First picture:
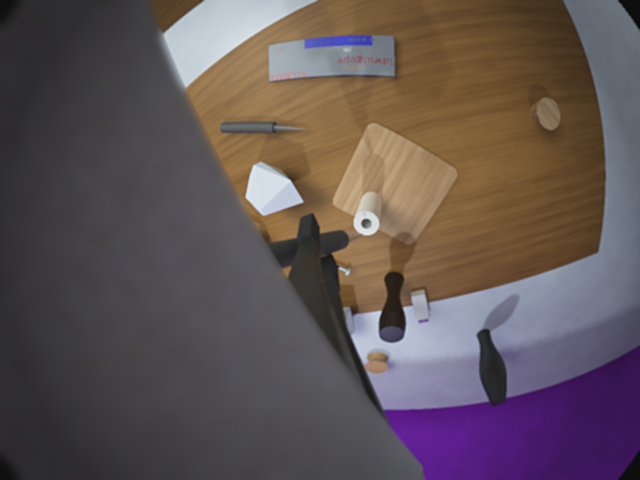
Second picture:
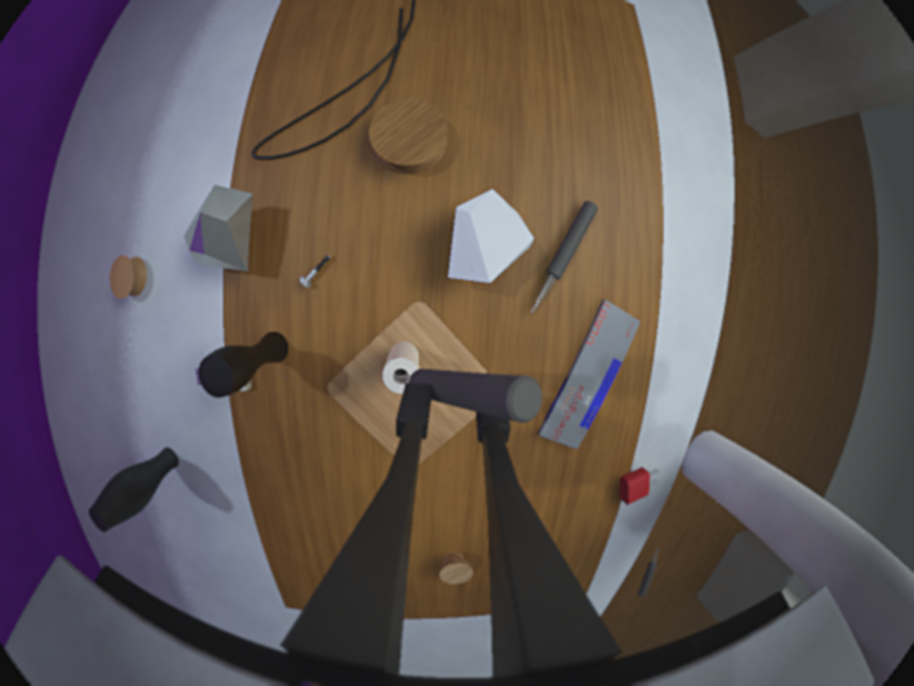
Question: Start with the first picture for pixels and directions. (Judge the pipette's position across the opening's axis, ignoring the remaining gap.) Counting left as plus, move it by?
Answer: -1.2 mm

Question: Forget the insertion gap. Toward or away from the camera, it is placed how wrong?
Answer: Too far away from the camera

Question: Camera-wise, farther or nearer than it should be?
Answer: Farther

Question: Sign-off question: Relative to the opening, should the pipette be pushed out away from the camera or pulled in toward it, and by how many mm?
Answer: In toward the camera, 3.0 mm

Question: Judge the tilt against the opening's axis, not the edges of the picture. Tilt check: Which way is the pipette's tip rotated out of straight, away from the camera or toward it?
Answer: The tip is rotated 14° away from the camera.

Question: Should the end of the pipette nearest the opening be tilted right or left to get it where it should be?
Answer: left
